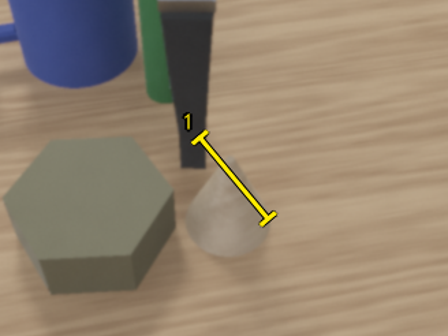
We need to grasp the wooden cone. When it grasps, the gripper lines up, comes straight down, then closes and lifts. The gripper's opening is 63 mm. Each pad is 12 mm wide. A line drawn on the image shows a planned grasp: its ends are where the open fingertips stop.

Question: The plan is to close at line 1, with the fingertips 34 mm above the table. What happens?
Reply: It's held firmly, and lifts cleanly.
